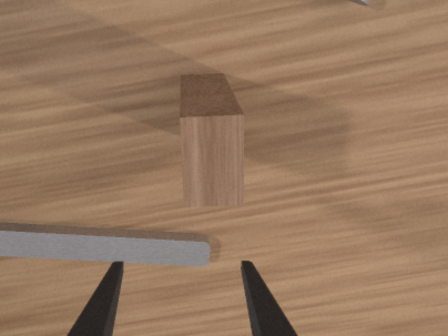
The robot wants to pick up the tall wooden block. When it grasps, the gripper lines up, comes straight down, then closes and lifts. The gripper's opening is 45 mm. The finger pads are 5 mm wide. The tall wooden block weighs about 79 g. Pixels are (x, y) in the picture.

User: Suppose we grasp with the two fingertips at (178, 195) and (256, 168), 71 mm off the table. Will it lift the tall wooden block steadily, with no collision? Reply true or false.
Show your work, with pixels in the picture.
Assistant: Way in: clear.
The fingers overlap it by 37 mm from their tips.
They meet a corner or a slope.
That's too steep for friction to hold.
Answer: false
